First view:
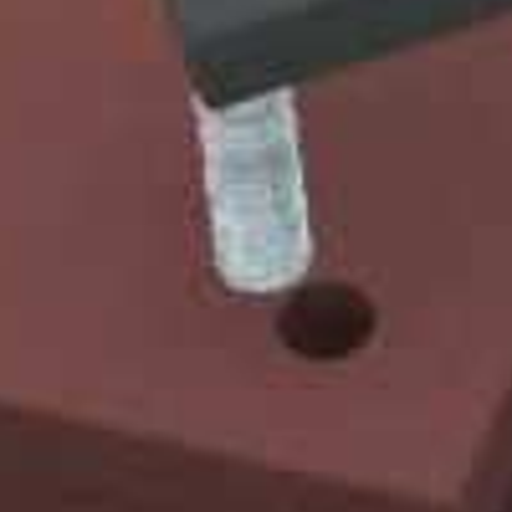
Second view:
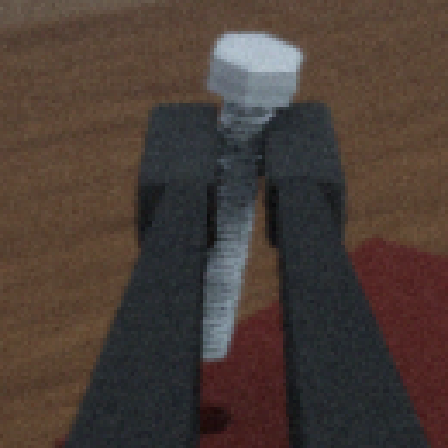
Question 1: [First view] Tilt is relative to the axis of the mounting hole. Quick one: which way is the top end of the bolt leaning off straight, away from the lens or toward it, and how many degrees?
Away from the lens, 10°

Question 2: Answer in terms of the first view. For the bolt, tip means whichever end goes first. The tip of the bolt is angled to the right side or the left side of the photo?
It is angled to the left side.

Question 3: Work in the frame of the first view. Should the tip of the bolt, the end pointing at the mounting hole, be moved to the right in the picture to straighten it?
Yes

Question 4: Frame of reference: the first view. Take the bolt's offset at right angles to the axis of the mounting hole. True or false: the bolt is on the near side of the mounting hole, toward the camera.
True

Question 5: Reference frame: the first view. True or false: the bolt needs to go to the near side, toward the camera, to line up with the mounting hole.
False

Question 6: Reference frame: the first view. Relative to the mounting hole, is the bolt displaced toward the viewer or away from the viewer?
Toward the viewer

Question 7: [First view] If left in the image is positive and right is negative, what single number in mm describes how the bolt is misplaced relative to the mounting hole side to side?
+3.1 mm

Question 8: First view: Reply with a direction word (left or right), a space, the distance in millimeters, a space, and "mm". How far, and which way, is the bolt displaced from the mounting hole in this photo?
left 3.1 mm
